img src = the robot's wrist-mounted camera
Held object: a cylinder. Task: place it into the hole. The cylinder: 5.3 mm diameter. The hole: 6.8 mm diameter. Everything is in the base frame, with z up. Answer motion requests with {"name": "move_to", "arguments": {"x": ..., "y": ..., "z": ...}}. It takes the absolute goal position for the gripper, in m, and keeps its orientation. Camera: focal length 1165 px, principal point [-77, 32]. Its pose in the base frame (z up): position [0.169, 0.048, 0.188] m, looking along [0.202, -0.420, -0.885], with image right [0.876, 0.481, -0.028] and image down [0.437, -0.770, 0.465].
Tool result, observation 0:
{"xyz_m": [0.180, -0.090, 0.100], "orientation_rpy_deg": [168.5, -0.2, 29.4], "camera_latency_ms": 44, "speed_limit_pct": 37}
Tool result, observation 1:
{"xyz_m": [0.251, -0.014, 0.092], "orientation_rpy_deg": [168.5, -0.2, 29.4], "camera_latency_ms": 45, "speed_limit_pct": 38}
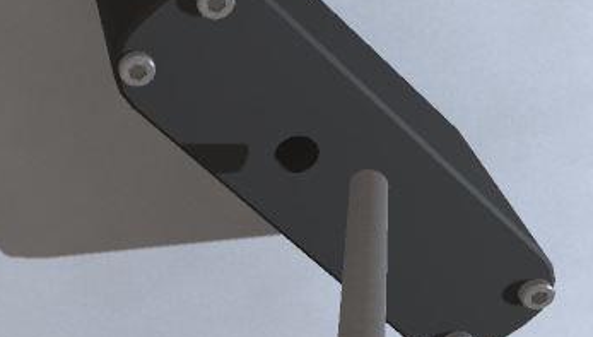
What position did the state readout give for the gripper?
[0.251, -0.014, 0.092]

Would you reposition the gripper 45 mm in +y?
{"name": "move_to", "arguments": {"x": 0.251, "y": 0.031, "z": 0.092}}
